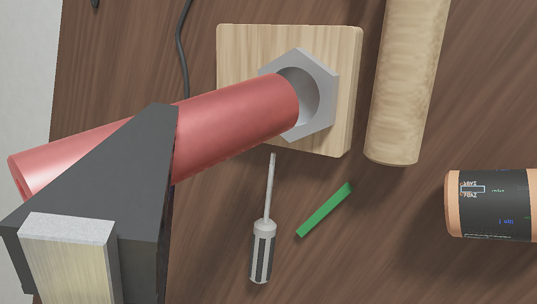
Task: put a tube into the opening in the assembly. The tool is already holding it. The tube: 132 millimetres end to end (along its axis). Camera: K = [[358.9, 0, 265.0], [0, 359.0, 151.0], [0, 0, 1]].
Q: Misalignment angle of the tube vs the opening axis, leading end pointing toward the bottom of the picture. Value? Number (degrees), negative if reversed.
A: -5
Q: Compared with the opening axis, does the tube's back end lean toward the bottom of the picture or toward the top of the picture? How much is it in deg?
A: 5° down
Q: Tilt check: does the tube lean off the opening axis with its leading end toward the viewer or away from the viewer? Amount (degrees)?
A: 17° toward
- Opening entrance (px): (292, 97)
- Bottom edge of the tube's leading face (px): (285, 131)
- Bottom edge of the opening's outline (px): (299, 125)
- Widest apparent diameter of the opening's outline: 60 px
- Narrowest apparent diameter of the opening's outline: 52 px
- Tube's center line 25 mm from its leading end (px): (244, 115)
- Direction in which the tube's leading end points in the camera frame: [0.71, -0.36, 0.60]
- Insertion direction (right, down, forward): [0.52, -0.24, 0.82]
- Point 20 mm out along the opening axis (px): (276, 101)
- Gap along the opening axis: 22.8 mm
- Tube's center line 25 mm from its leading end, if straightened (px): (253, 108)
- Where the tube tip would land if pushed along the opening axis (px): (294, 98)
